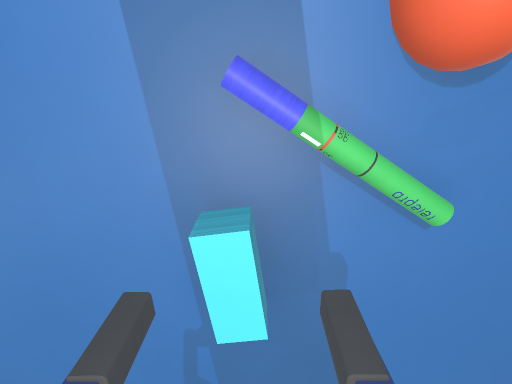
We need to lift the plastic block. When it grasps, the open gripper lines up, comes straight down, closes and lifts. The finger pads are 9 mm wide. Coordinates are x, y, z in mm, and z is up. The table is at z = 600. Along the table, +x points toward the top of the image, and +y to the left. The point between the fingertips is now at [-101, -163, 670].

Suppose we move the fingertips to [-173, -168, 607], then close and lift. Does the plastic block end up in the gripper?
No

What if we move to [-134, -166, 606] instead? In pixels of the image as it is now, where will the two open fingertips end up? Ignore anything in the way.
[201, 268] and [297, 267]

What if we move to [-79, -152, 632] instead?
[152, 207] and [282, 205]
